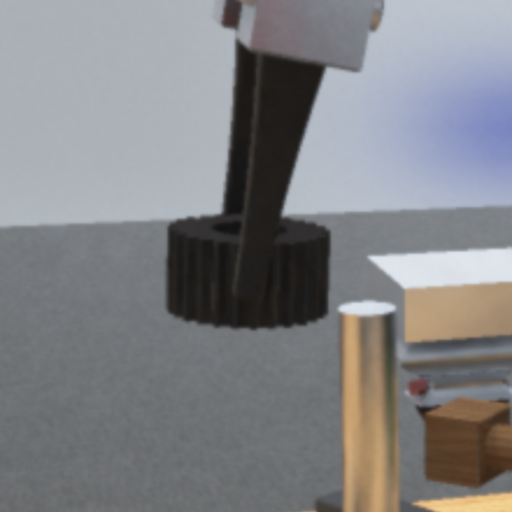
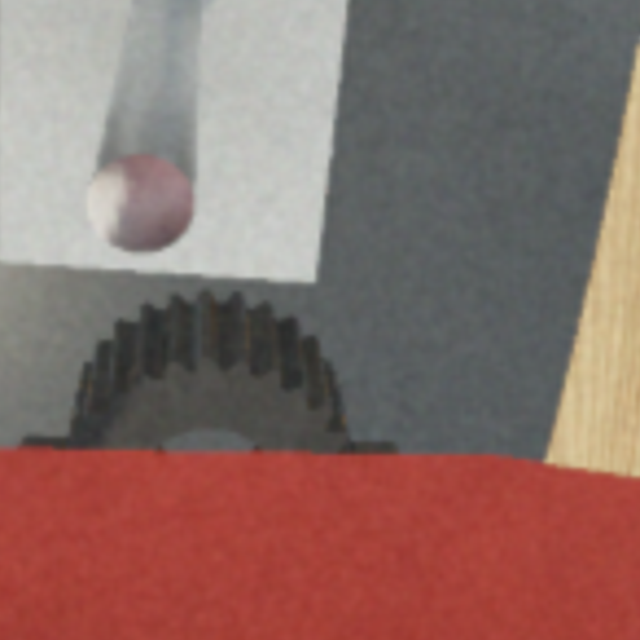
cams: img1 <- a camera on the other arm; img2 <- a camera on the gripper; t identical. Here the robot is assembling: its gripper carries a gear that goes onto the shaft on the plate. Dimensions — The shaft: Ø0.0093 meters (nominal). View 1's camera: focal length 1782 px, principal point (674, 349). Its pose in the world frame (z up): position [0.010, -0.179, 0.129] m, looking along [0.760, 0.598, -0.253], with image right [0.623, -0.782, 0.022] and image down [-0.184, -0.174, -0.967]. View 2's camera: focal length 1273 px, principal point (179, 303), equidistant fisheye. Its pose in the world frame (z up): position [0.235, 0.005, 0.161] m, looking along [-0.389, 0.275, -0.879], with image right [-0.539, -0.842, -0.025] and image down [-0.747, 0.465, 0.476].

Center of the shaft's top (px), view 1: (367, 308)
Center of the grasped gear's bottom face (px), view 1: (248, 310)
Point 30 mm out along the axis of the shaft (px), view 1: (363, 123)
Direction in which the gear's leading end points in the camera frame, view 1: [-0.08, 0.97, 0.25]
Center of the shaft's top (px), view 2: (141, 205)
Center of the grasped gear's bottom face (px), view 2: (208, 411)
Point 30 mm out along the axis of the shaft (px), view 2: (117, 394)
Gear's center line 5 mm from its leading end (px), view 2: (208, 439)
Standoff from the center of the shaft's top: 2 mm
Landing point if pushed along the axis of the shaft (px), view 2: (208, 398)
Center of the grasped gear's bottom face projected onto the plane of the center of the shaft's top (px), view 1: (248, 323)
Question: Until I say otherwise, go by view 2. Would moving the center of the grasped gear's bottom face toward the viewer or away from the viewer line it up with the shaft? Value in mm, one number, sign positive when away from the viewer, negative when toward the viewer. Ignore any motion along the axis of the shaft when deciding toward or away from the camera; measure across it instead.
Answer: -19
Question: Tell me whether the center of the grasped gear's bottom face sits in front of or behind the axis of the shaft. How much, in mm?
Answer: 19 mm behind
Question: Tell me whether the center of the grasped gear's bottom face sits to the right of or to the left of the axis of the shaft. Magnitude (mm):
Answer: 7 mm right
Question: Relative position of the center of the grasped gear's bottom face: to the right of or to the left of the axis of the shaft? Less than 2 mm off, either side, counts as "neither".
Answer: Right
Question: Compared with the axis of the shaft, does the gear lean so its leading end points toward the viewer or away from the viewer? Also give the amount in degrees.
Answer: 3 degrees away
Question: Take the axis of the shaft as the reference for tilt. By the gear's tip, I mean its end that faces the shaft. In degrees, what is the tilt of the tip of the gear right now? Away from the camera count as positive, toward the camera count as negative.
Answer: +3°
